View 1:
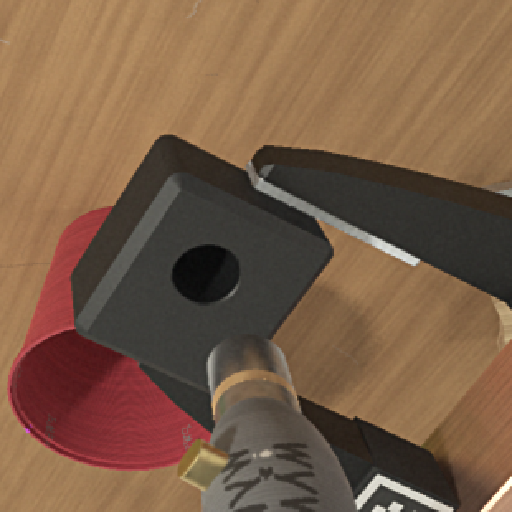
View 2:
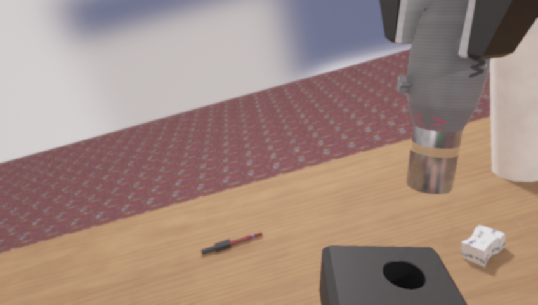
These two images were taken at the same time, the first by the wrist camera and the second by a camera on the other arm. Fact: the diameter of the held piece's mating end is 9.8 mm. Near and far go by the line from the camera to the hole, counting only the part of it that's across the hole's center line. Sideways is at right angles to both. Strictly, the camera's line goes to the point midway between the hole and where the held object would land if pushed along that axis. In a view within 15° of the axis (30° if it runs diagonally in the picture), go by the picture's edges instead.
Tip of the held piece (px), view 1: (246, 366)
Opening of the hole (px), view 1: (206, 275)
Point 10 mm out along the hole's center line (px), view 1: (219, 312)
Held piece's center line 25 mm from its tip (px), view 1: (276, 501)
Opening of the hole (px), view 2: (404, 273)
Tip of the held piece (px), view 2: (428, 186)
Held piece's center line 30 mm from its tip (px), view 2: (449, 47)
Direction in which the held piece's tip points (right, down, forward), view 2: [-0.01, 0.95, 0.31]
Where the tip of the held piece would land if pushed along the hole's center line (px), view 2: (411, 272)
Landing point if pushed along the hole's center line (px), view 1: (210, 264)

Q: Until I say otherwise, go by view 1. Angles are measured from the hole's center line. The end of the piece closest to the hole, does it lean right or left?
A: It leans right.

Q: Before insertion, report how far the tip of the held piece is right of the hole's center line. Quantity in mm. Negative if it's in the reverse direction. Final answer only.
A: 1

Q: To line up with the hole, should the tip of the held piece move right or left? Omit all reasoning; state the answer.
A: Left

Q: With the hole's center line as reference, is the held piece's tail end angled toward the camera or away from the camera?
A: Toward

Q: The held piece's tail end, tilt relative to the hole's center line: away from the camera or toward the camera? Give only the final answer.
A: Toward

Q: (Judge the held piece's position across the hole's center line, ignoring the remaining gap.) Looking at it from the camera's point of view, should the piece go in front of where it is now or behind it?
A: behind

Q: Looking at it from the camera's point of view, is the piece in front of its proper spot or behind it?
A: front
